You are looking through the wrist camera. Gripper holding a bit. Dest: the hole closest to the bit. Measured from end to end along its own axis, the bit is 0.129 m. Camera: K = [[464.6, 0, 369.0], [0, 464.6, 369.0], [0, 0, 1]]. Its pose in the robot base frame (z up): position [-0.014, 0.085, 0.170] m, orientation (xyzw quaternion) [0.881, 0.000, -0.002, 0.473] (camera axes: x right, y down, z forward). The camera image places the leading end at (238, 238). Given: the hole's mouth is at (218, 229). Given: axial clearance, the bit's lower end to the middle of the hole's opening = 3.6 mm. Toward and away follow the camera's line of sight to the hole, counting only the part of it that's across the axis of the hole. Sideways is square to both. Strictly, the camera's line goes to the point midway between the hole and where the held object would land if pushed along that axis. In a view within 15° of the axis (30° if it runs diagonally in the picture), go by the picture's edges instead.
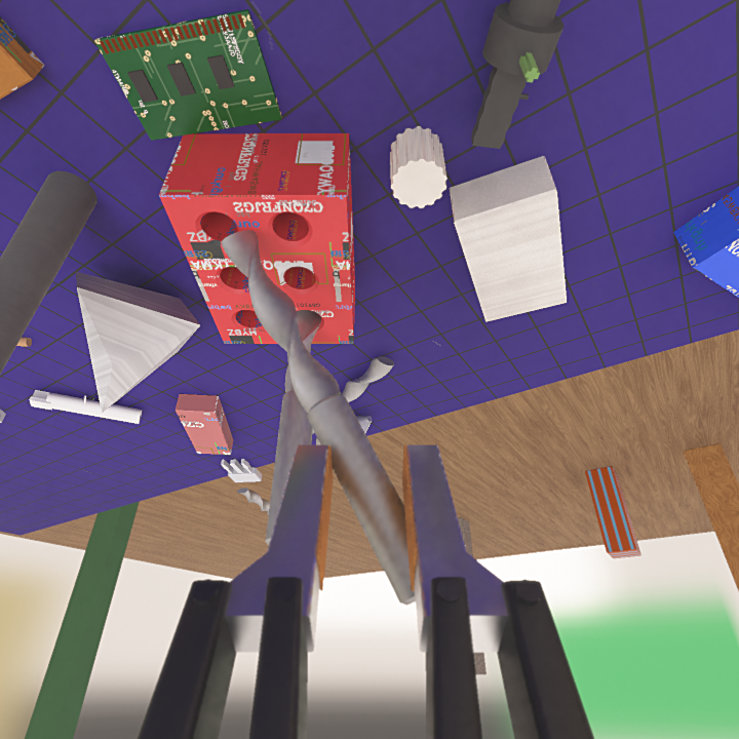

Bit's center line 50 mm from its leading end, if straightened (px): (211, 352)

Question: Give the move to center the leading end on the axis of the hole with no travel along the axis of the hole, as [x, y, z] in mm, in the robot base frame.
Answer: [-7.5, 0.6, 0.0]
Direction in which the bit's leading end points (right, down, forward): [-0.47, -0.81, 0.36]
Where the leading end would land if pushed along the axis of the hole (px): (239, 231)

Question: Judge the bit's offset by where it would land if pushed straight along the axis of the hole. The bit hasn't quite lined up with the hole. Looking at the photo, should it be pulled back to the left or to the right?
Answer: It should be pulled back to the left.

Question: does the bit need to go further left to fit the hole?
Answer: yes

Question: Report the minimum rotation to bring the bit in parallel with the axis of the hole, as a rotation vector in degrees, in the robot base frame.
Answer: [-9, -28, 0]

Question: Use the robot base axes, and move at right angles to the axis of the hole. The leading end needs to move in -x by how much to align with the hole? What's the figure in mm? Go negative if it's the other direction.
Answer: 8

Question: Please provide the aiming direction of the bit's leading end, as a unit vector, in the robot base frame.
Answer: [-0.47, 0.14, -0.87]

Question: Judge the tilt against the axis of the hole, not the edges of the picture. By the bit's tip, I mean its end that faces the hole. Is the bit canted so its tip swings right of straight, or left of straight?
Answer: Left
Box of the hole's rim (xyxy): [199, 214, 237, 243]
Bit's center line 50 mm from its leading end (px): (296, 349)
